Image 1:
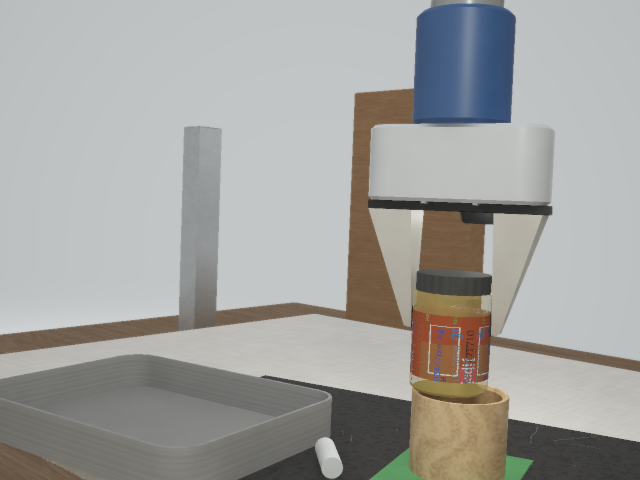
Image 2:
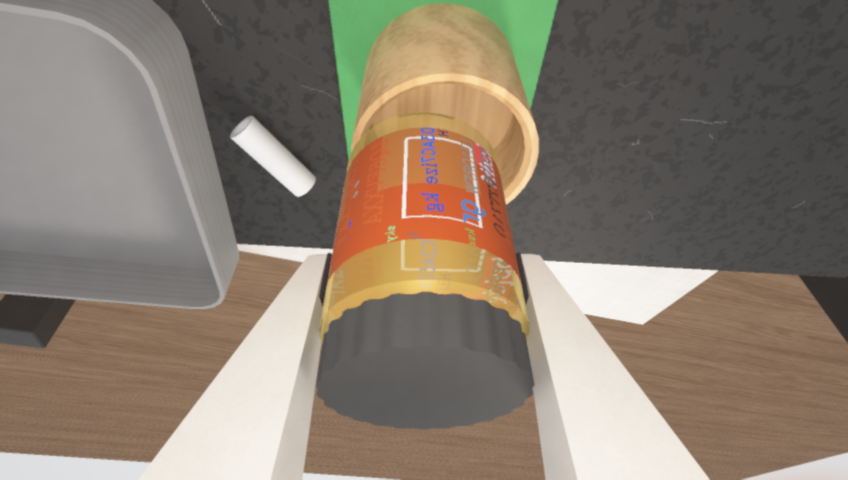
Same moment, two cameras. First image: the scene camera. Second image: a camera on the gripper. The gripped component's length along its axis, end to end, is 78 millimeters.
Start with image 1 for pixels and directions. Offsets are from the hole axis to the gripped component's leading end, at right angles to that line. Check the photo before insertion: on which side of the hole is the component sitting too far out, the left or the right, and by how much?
The left, 8 mm
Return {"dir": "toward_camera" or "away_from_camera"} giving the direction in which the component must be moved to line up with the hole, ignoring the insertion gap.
{"dir": "away_from_camera"}
